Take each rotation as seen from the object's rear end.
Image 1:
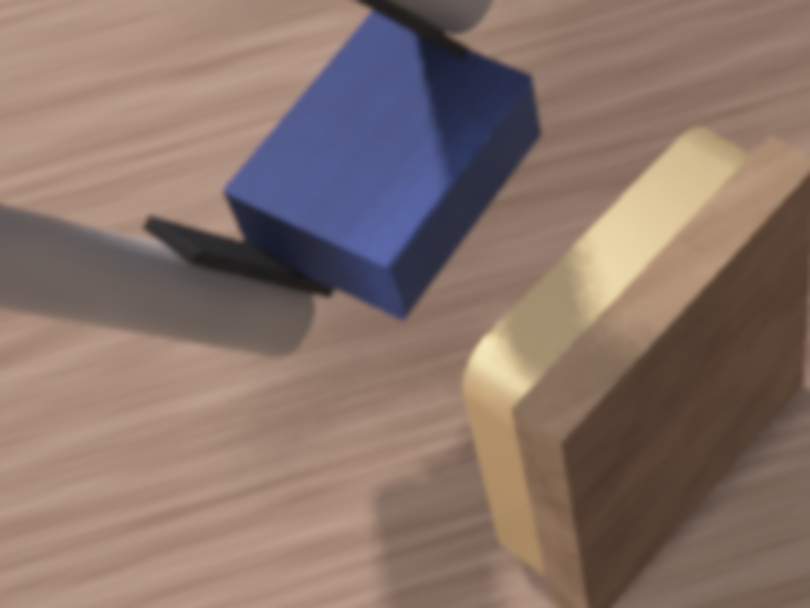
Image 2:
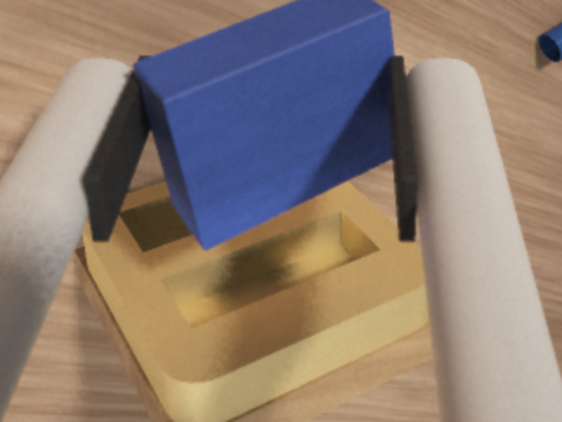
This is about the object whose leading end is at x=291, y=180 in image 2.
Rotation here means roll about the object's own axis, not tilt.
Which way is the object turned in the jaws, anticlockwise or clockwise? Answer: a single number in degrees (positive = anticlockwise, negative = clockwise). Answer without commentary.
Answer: 31
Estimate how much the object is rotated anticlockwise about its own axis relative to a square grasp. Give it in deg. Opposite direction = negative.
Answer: 31
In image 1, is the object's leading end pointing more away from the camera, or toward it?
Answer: toward
